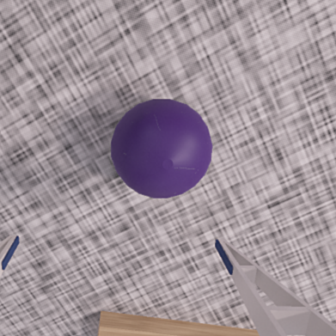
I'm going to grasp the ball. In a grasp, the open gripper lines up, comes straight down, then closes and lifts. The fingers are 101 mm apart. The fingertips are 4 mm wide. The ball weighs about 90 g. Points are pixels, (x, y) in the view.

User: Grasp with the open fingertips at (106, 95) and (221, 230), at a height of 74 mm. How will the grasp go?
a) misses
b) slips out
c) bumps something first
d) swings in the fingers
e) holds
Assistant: a
